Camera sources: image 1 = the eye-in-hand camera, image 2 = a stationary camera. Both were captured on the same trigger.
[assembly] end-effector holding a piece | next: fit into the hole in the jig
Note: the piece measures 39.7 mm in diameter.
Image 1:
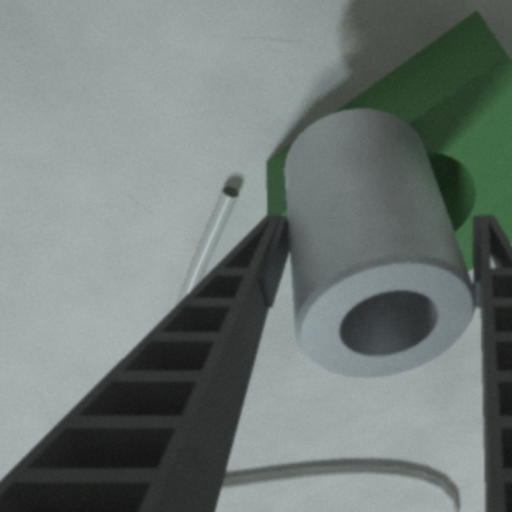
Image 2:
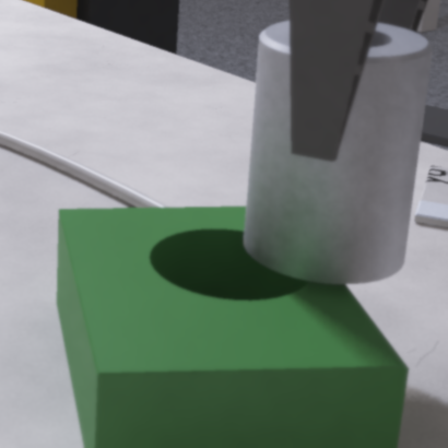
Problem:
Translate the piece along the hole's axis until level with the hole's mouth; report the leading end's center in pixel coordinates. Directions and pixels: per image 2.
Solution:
(321, 254)
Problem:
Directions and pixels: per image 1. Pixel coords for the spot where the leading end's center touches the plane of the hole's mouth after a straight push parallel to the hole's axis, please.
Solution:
(356, 163)
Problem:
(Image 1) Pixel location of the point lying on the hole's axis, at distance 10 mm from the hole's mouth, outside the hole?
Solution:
(420, 225)
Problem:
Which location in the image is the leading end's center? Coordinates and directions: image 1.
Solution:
(357, 167)
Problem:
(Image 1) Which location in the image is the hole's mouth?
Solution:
(413, 204)
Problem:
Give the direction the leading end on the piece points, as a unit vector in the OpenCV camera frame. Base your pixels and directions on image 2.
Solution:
[0.00, 0.95, 0.32]
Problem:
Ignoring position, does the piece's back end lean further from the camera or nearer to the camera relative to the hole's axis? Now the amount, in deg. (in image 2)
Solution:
0 deg
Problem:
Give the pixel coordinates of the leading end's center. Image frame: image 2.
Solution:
(322, 248)
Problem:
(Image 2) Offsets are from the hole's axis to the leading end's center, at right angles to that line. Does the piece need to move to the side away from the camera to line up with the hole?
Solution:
No
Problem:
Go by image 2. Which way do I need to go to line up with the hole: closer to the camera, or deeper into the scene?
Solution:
Closer to the camera.
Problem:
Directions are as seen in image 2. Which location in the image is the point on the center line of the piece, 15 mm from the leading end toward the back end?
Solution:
(328, 194)
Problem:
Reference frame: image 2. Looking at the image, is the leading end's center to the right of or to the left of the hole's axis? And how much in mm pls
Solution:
22.4 mm right
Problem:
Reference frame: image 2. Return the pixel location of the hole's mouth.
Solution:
(229, 262)
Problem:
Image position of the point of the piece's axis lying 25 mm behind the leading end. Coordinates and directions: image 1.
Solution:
(369, 227)
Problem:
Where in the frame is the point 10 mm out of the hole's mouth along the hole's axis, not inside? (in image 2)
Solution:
(232, 226)
